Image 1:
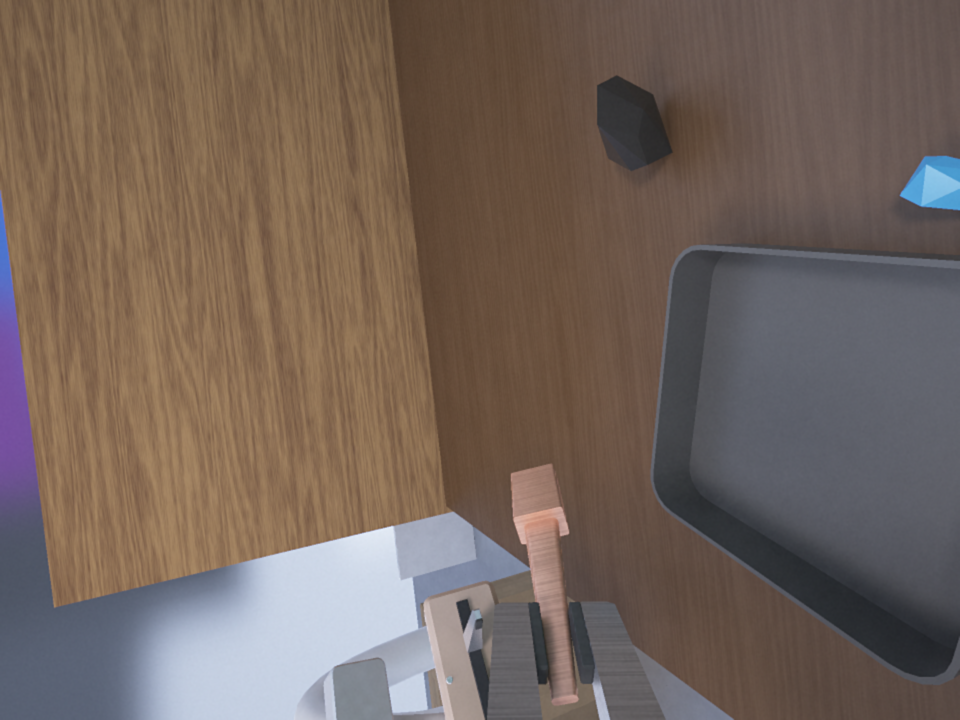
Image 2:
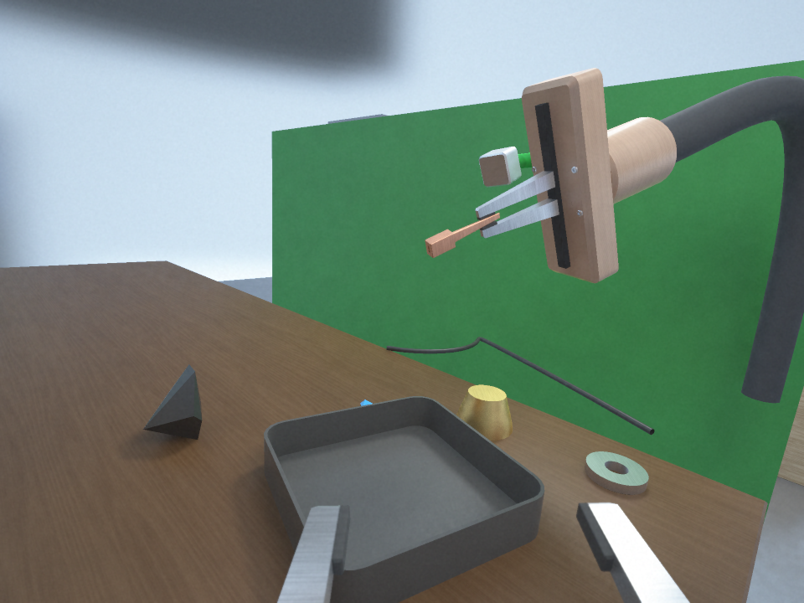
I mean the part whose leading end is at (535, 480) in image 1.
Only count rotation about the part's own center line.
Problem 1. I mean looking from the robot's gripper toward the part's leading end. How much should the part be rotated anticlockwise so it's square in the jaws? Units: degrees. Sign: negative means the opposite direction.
-16.4
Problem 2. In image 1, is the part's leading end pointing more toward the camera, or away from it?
Away
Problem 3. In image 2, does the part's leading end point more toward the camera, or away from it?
Toward
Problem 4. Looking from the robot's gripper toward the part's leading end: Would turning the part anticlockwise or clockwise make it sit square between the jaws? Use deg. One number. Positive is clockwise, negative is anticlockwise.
16.4
